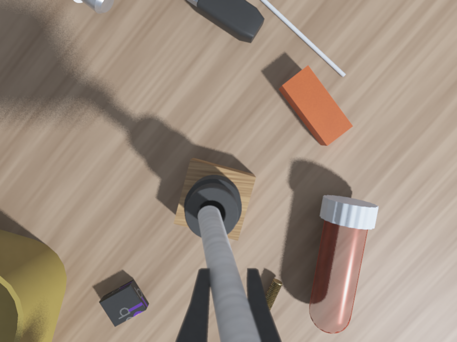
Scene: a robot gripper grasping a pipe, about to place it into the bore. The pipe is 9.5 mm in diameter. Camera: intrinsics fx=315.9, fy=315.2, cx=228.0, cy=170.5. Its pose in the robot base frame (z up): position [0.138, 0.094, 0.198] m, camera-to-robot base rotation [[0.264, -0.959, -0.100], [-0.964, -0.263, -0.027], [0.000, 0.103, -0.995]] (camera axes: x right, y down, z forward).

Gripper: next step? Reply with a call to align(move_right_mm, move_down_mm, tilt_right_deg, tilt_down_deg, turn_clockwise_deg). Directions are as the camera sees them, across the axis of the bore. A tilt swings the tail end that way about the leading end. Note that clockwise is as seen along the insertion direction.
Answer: align(1.0, -0.4, -10, -16, 0)
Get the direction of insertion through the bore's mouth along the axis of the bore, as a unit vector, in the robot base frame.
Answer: [0.00, 0.00, -1.00]
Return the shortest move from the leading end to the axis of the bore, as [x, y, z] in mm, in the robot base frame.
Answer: [0.6, -0.8, 0.0]
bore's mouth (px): (211, 213)
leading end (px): (209, 215)
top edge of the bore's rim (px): (211, 200)
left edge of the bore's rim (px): (197, 213)
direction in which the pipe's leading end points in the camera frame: [-0.18, -0.37, 0.91]
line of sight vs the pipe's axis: 31 degrees
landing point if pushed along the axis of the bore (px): (209, 214)
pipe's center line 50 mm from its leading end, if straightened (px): (197, 262)
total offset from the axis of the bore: 0.001 m
